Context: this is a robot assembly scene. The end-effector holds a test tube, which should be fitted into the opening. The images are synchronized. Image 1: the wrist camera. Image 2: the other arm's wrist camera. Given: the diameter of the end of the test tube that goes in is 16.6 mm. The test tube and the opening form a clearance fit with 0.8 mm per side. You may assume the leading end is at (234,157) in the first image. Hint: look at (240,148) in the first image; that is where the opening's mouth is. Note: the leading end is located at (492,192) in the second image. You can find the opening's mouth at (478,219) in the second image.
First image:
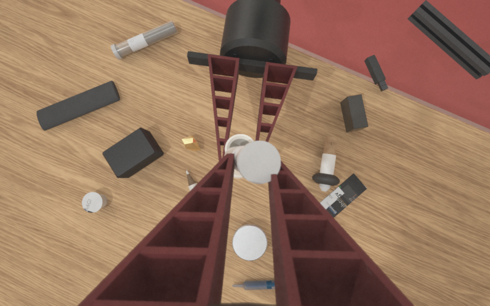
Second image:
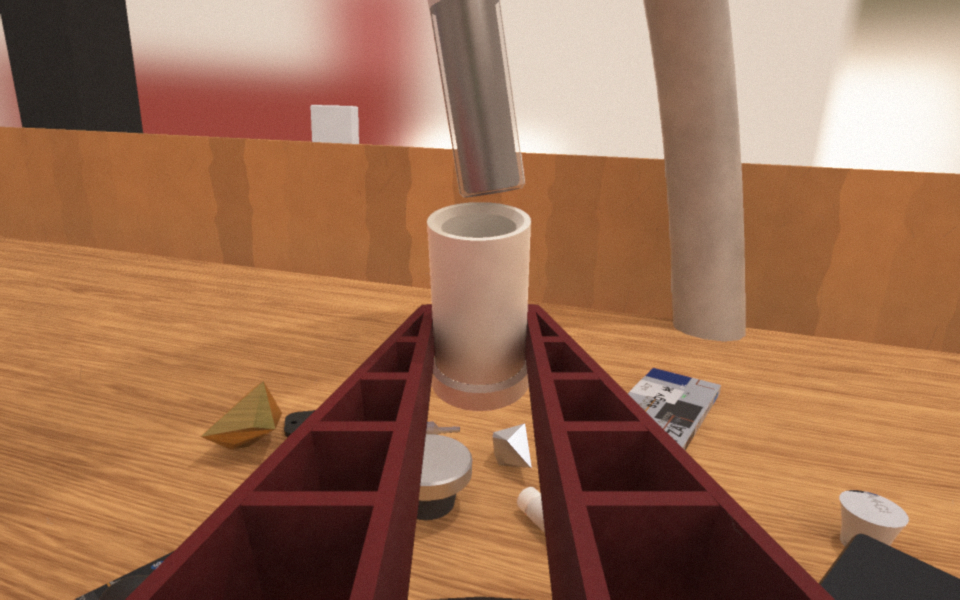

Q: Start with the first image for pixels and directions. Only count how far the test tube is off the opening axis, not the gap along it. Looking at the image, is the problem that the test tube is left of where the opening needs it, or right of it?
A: It's left of it.
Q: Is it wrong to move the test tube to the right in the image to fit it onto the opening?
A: No
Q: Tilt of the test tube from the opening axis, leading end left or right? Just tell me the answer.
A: left
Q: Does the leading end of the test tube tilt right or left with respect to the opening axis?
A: left
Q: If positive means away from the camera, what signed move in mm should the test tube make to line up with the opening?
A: +8.6 mm
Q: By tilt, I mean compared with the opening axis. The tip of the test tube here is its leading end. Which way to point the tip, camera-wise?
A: Toward the camera.
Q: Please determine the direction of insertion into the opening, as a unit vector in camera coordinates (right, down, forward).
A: [-0.05, 0.29, 0.96]
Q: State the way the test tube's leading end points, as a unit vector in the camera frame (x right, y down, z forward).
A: [-0.16, -0.01, 0.99]
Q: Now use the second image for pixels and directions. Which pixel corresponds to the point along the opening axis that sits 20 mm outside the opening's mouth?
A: (478,135)
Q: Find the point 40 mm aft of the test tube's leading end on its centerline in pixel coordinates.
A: (467,21)
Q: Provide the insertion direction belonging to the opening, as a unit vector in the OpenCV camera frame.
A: [0.01, 0.87, 0.49]
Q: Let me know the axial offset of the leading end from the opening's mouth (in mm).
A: 3.8 mm
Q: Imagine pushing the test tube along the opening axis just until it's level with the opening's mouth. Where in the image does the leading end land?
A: (492,207)
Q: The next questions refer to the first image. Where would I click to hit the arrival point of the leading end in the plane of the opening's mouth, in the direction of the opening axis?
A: (234,158)
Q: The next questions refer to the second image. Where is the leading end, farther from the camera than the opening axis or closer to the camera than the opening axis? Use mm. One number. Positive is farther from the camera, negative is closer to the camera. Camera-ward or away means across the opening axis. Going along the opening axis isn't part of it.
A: 8.8
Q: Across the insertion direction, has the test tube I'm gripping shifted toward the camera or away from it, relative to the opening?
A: It has shifted away from the camera.
